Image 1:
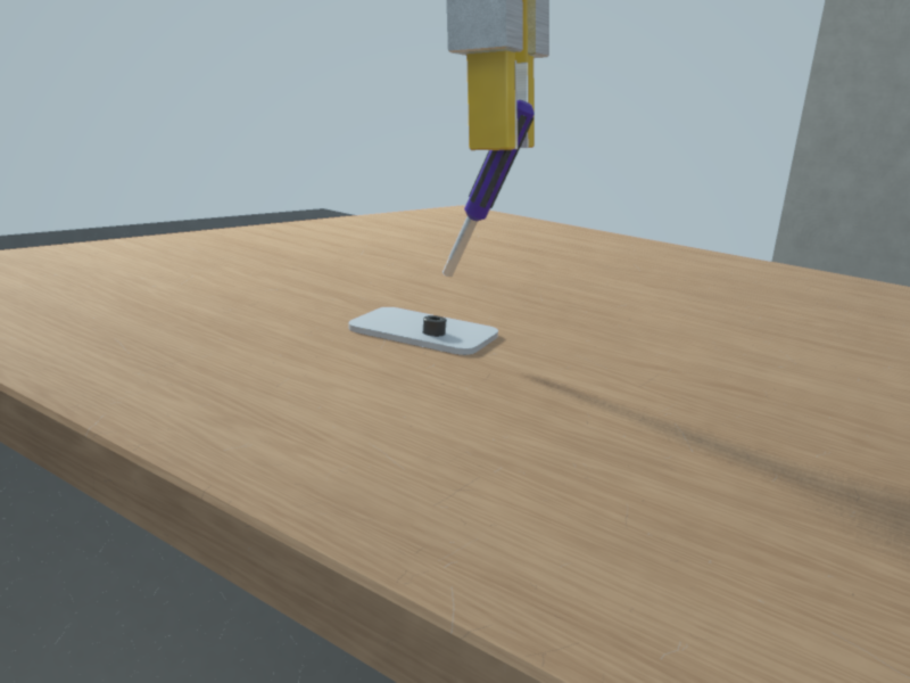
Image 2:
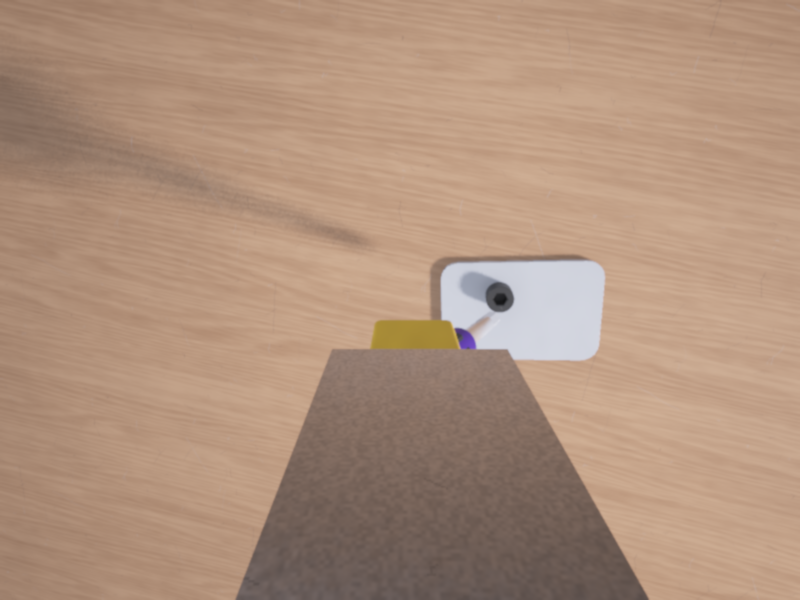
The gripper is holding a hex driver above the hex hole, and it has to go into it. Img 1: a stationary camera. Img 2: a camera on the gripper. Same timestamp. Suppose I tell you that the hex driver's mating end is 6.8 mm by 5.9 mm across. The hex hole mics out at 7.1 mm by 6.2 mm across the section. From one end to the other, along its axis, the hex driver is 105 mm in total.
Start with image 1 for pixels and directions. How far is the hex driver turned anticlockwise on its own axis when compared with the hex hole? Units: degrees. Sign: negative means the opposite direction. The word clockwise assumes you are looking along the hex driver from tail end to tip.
-2.4
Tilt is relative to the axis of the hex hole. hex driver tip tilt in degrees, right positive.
-18.0
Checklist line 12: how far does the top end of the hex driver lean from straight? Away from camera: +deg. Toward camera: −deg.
-11.9°
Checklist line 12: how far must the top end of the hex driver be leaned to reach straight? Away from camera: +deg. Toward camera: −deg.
11.9°
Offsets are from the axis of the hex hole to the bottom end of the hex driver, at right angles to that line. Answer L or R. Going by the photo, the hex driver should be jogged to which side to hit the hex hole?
L
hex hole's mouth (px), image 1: [435, 318]
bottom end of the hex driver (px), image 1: [447, 274]
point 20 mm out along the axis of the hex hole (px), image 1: [437, 285]
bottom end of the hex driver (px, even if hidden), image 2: [493, 317]
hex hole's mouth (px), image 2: [500, 299]
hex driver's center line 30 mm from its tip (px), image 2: [469, 337]
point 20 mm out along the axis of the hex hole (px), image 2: [503, 312]
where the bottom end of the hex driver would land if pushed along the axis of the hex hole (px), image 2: [489, 300]
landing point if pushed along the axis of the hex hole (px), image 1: [443, 319]
